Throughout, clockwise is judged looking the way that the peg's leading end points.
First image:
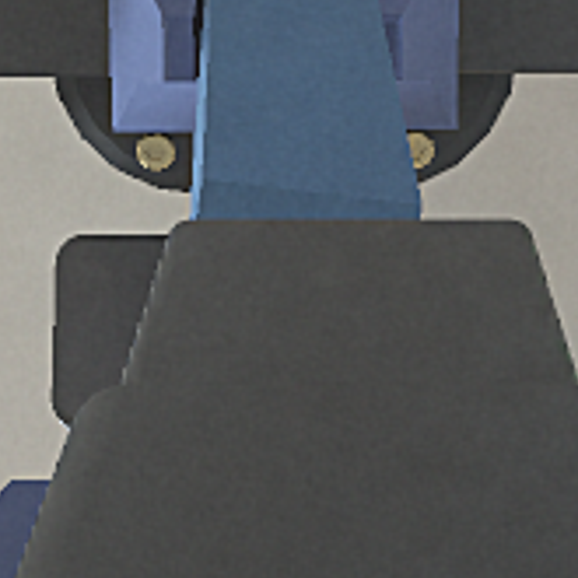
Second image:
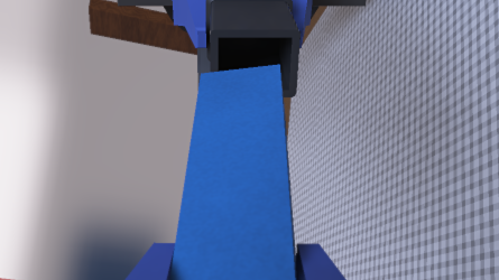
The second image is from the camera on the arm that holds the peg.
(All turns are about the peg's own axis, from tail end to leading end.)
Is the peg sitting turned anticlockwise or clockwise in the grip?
Anticlockwise
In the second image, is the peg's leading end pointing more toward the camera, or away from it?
Away
